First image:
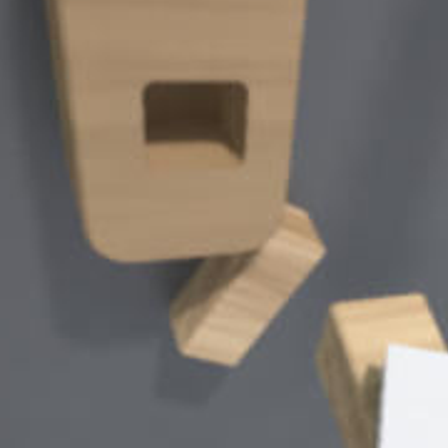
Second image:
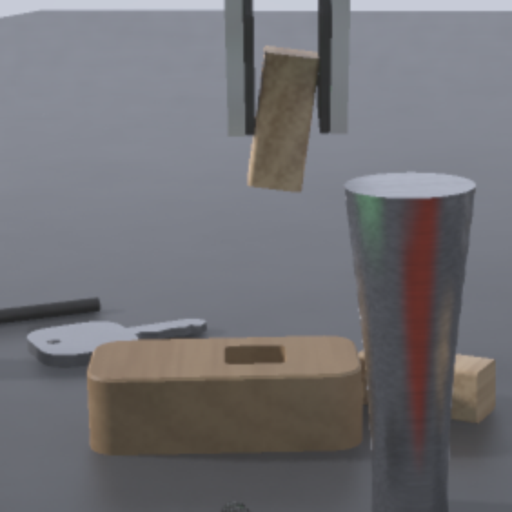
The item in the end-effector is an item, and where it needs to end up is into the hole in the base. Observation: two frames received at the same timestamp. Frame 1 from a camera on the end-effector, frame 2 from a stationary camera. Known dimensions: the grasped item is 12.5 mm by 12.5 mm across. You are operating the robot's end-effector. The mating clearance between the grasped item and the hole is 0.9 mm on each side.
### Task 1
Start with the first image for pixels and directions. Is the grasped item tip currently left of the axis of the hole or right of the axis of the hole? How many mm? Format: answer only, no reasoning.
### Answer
Right, 9 mm

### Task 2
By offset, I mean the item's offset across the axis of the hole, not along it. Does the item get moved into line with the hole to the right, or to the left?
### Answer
left
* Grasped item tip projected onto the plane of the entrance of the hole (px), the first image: (281, 157)
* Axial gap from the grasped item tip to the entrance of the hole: 37 mm
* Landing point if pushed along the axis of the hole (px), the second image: (277, 338)

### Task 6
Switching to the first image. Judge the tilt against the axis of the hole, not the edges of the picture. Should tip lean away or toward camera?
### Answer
away

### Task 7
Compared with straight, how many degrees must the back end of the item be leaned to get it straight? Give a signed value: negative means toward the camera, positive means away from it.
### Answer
-8°
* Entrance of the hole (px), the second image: (255, 354)
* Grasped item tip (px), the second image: (274, 184)
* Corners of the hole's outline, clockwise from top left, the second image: (224, 346), (284, 344), (287, 363), (224, 364)
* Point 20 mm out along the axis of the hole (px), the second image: (253, 270)
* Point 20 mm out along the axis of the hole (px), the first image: (234, 216)
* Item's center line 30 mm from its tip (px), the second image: (291, 57)

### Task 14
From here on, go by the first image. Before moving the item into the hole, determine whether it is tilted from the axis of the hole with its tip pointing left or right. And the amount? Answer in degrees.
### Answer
Right, 5°
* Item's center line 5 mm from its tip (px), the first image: (380, 361)

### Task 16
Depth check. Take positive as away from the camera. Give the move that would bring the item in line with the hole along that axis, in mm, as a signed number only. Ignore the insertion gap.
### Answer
-10
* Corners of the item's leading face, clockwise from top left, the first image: (330, 304), (425, 293), (401, 351), (313, 363)
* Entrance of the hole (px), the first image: (196, 127)
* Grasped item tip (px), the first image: (368, 329)
